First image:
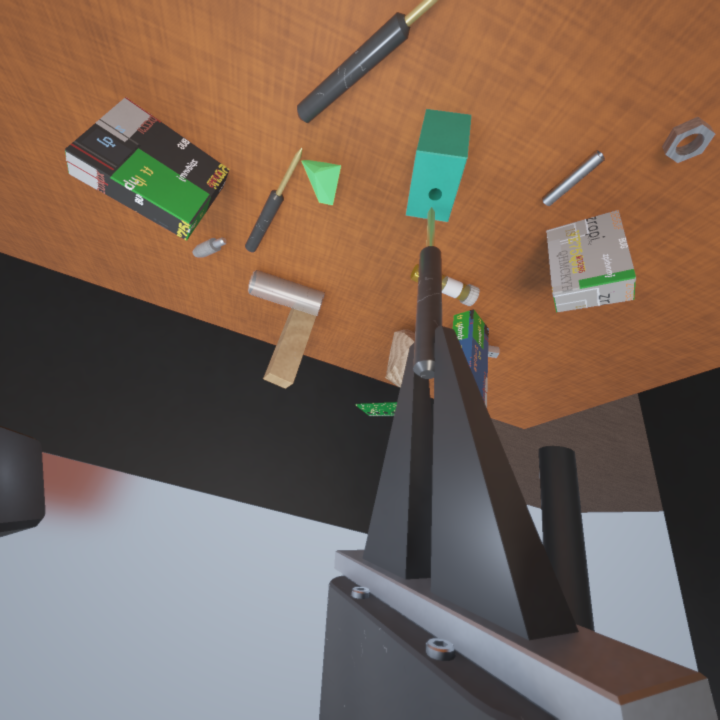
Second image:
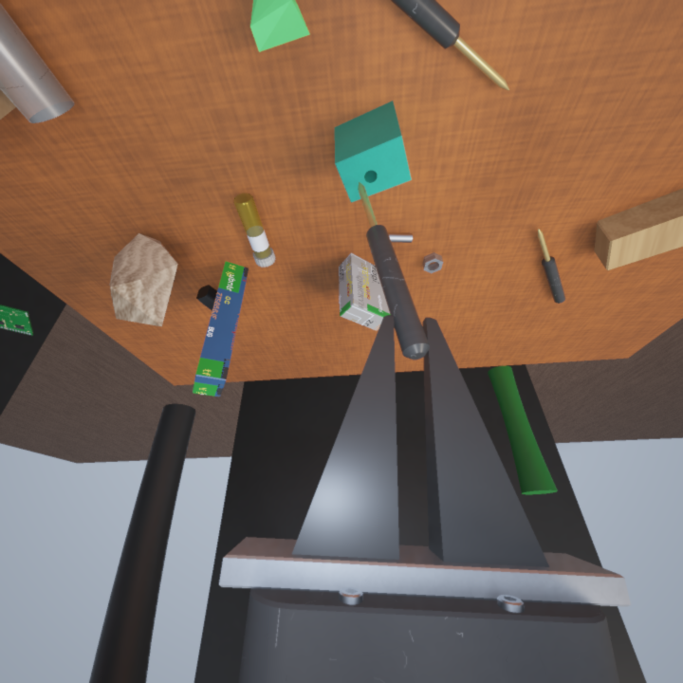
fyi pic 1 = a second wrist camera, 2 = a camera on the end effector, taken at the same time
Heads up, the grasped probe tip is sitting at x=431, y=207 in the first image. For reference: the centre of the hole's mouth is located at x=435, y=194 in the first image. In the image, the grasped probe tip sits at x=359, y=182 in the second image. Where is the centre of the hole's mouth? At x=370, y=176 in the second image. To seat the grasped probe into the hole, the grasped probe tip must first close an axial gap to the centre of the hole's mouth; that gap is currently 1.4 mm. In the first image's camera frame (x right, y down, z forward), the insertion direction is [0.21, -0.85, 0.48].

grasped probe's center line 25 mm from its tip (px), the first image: x=430, y=238
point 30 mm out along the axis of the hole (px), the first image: x=427, y=239
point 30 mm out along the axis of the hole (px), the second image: x=375, y=217
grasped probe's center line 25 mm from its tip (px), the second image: x=370, y=215
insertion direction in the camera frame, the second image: [-0.02, -0.84, 0.54]
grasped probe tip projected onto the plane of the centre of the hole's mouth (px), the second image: x=359, y=180
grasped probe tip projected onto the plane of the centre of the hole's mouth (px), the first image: x=431, y=205

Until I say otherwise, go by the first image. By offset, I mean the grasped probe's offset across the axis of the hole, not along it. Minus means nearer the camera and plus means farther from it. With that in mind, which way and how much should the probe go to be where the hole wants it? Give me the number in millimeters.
-5.6 mm

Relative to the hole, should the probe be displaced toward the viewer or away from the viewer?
Toward the viewer

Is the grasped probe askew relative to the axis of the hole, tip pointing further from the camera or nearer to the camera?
further

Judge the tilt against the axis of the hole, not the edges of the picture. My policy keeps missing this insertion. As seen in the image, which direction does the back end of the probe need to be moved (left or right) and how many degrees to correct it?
Left, 4 degrees

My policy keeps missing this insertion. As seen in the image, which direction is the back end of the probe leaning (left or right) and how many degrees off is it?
Right, 4 degrees

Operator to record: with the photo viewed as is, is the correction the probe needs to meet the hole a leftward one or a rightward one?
Rightward

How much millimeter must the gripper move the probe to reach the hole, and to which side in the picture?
0.7 mm to the right
